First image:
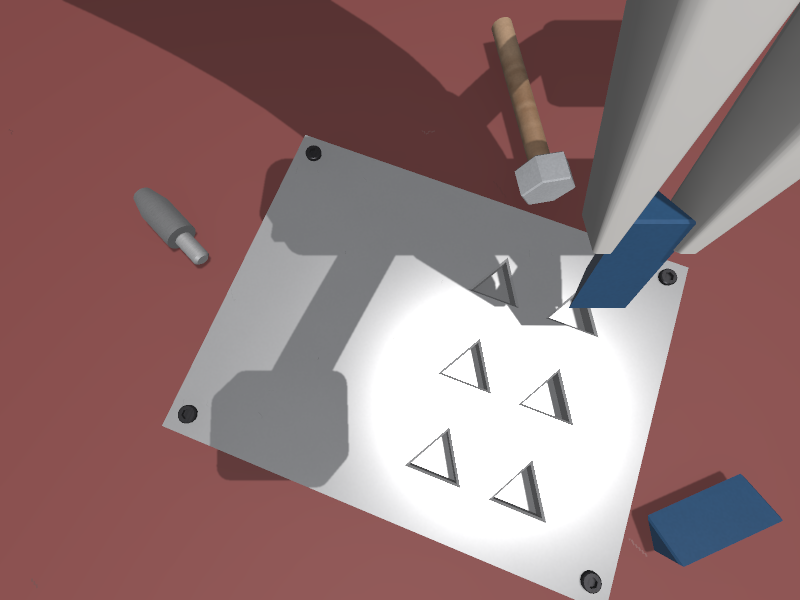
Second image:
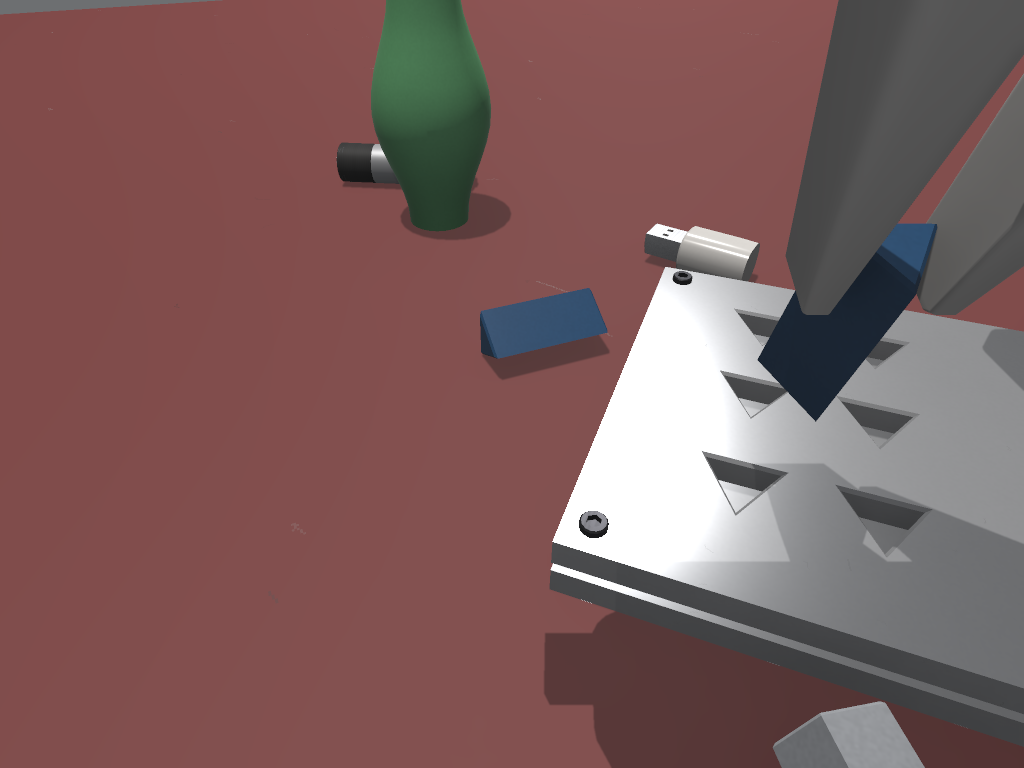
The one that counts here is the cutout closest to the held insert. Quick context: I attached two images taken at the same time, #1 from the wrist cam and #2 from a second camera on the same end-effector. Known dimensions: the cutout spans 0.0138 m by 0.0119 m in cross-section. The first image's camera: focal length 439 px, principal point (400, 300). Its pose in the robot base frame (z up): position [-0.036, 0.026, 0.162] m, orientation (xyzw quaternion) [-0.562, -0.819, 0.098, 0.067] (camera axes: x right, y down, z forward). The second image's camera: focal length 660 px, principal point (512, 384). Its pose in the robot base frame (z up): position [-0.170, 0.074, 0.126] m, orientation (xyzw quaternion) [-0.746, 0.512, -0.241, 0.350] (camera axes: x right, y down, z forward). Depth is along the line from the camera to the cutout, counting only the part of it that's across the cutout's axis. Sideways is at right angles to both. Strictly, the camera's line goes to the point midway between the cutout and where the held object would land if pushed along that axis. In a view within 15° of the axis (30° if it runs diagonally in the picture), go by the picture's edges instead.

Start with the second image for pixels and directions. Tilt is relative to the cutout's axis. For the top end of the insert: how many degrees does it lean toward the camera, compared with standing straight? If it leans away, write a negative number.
+16°
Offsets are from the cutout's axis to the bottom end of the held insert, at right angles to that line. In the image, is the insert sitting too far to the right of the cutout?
Yes
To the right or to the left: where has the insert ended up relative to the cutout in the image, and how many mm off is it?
To the right, 4.1 mm
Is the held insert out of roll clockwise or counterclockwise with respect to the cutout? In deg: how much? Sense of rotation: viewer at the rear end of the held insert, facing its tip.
Counterclockwise, 21°
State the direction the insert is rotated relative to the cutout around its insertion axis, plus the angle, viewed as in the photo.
counterclockwise, 21°
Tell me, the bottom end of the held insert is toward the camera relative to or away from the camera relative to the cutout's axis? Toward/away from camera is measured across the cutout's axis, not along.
Away
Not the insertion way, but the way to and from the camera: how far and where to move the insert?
2.6 mm closer to the camera
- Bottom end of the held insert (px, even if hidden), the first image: (592, 295)
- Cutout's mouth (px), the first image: (576, 313)
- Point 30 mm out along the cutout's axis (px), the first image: (627, 286)
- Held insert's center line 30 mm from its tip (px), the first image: (653, 209)
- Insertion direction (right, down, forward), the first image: [0.00, 0.24, 0.97]
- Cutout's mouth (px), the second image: (741, 478)
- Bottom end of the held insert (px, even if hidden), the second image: (802, 381)
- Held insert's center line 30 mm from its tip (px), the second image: (893, 248)
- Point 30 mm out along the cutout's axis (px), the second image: (784, 346)
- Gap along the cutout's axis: 22.7 mm
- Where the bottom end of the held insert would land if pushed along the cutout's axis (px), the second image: (767, 477)
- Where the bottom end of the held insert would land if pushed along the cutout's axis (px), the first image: (559, 314)
